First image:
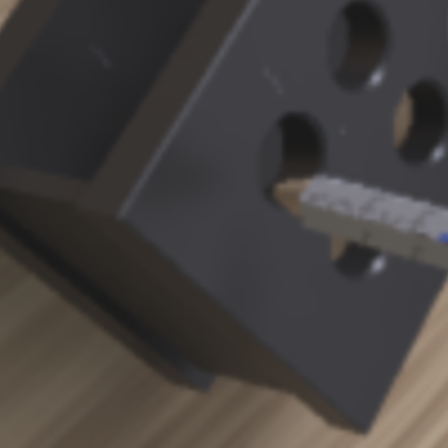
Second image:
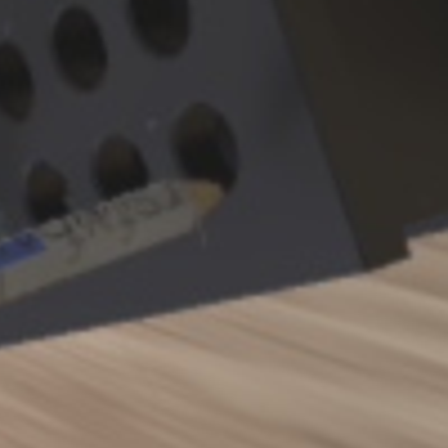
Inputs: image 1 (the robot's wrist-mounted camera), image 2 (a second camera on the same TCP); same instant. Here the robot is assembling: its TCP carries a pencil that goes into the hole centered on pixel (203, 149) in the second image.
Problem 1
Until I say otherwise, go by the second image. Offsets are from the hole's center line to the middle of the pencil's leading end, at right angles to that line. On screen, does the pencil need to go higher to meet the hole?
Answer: Yes
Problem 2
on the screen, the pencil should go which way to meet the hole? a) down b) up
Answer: b
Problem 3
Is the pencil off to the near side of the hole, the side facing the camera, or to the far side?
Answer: near
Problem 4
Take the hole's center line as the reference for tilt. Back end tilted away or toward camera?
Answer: toward
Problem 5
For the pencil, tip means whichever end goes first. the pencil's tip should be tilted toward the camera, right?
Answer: yes
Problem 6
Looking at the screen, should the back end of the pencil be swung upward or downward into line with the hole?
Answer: upward
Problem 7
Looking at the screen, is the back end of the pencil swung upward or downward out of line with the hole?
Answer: downward
